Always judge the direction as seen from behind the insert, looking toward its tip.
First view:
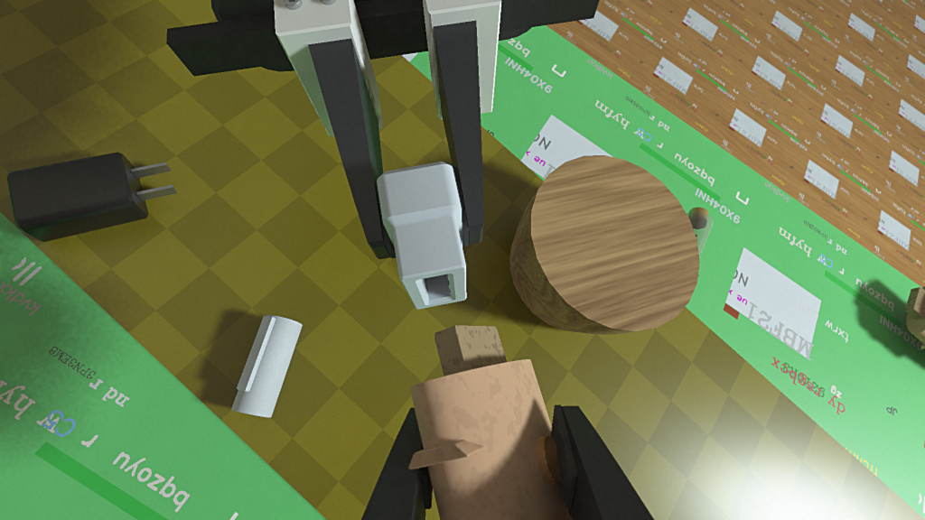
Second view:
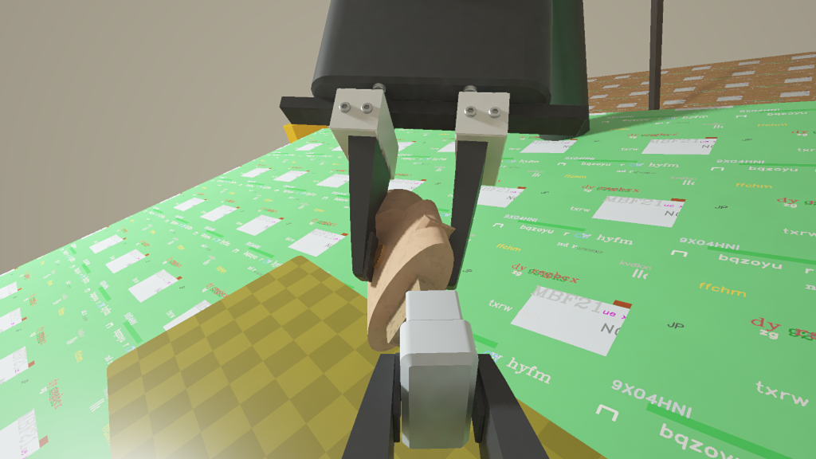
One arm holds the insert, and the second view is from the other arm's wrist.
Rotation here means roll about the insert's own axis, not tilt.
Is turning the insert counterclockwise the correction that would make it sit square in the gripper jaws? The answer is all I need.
no
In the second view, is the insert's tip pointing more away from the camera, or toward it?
toward
